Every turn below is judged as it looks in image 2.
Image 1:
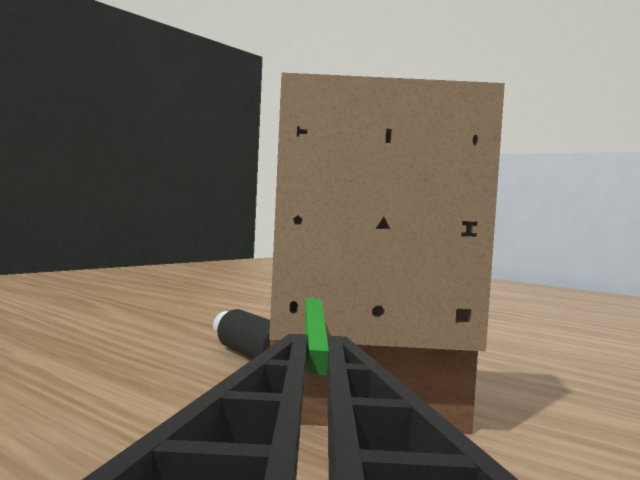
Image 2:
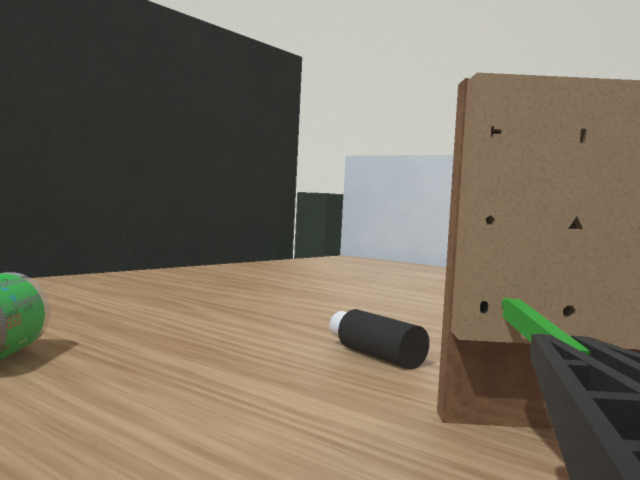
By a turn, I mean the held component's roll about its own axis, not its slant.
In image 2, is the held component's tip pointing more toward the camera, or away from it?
away
